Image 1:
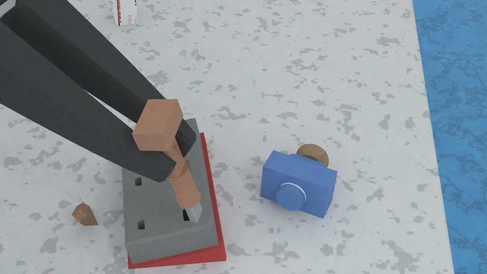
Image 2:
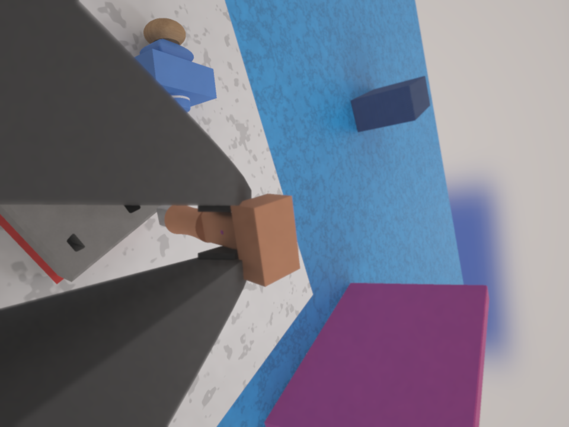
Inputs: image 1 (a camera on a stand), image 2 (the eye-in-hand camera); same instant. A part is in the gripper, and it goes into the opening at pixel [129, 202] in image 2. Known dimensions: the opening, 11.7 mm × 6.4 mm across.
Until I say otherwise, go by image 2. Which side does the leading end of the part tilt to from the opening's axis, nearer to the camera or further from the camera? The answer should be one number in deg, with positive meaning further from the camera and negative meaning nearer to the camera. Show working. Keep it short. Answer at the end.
If it were straight, the part would be seen about 30° from end-on
It's seen about 28° from end-on
Its back end leans 30 - 28 = 2° nearer to the camera, so its leading end points further from the camera
=> 2
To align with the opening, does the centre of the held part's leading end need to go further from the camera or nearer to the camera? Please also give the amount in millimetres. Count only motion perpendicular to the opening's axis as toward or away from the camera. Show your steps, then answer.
Image 2: leading end at (162, 215), opening at (129, 202)
Image 1: leading end at (196, 215), opening at (188, 214)
Let g be the gap along the axis, d the offset away from image 2's camera, and s the offset downward in image 2
s ≈ 4.9 mm
In image 2 it looks 15.5 mm out along the axis: 0.43 g + 0.9 d - 0.03 s = 15.5
In image 1 it looks -2.2 mm out along the axis: 0.69 g - 0.55 d - 0.47 s = -2.2
Solving: g = 10.1 mm, d = 12.5 mm
=> 12.5 mm nearer
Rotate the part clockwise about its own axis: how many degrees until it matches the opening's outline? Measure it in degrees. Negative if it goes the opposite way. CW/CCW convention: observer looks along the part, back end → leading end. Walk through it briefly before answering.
Across its leading end, its midline runs from (160, 205) to (164, 225)
Matched to the opening, that would run from (157, 206) to (168, 223)
So it's rolled about 23° clockwise
=> -23
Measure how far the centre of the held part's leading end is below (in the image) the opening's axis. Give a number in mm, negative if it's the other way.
4.9
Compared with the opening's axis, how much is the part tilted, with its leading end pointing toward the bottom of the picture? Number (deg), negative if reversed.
-3
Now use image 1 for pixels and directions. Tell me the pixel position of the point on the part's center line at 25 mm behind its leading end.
(184, 188)
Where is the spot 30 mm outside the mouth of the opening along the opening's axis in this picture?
(177, 181)
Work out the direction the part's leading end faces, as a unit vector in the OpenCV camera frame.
[0.22, 0.71, 0.67]
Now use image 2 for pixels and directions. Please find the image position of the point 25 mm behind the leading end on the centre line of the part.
(189, 221)
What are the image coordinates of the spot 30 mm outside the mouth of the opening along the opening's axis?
(161, 204)
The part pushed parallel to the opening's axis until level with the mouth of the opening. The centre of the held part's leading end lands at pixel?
(152, 214)
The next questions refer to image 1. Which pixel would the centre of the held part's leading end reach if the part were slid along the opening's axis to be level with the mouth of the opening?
(199, 226)
